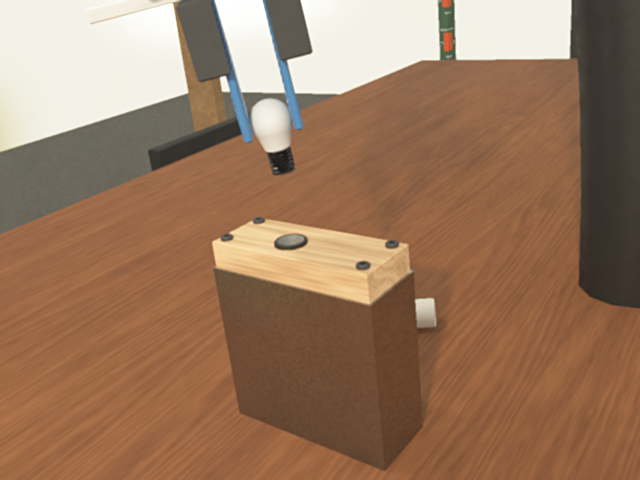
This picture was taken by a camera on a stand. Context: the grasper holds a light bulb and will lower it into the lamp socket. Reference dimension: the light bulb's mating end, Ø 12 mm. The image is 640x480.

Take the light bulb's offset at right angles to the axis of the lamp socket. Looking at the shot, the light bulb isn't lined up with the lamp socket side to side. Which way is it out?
Right
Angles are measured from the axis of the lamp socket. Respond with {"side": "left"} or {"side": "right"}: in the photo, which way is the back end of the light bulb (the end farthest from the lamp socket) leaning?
{"side": "left"}
